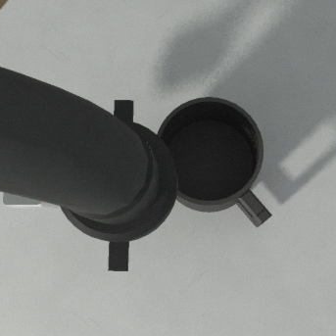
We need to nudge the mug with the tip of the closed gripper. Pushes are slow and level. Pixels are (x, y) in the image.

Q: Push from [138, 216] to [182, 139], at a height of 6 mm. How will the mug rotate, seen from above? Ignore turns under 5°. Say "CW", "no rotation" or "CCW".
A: CW

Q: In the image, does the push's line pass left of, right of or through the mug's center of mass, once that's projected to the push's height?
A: Left of it

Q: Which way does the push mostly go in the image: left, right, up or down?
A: up
